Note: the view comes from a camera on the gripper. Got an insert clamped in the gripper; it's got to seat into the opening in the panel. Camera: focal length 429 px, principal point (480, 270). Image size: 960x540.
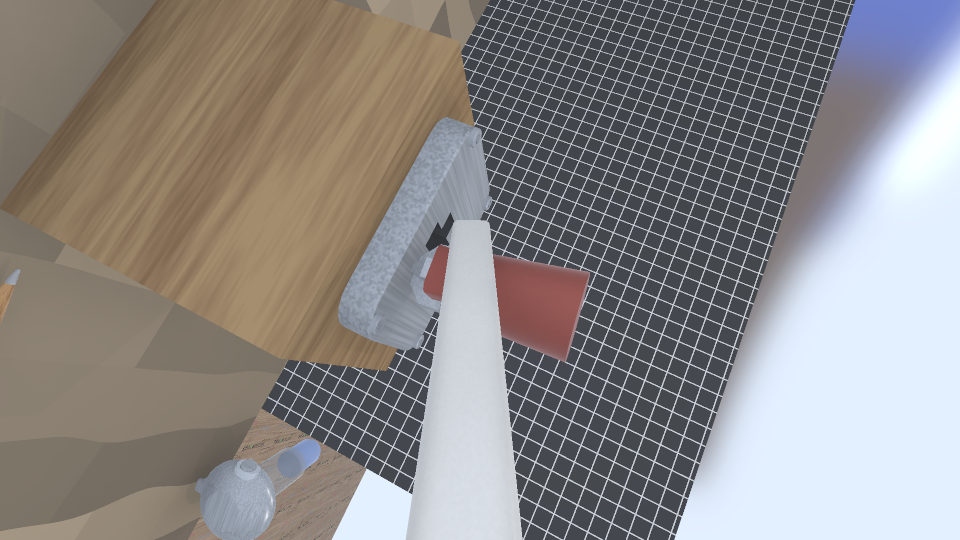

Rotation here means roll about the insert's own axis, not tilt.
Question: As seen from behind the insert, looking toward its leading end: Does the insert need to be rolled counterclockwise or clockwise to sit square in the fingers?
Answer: clockwise
